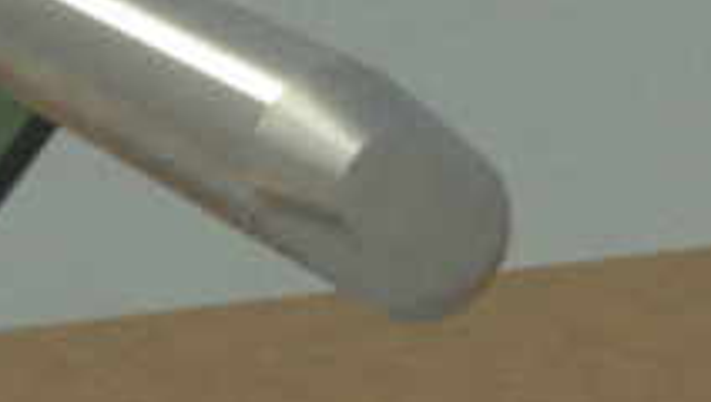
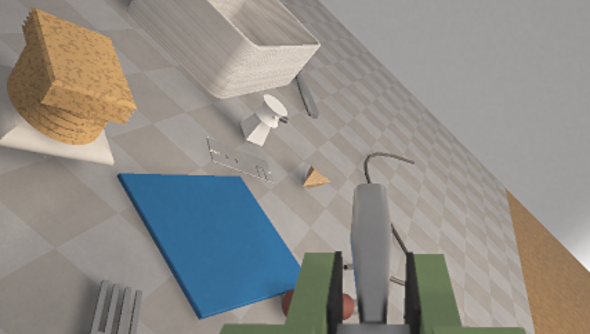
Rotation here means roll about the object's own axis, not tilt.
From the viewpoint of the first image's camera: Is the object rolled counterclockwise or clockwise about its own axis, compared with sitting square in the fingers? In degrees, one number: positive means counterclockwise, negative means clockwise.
0
